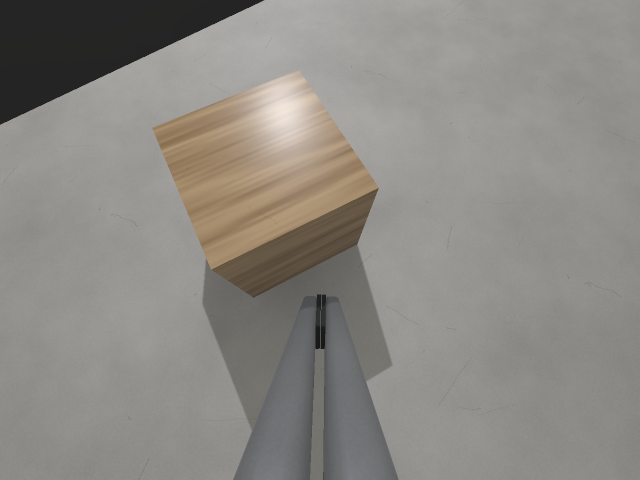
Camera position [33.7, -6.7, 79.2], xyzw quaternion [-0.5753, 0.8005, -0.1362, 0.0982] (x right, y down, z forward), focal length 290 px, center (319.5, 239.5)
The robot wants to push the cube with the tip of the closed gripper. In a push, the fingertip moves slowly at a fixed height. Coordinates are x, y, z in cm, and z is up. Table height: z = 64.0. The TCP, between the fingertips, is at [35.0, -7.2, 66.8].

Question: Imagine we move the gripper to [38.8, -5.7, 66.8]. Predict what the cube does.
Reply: It slides, and turns clockwise by about 20° (seen from above).

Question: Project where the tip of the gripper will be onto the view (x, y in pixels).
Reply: [263, 234]
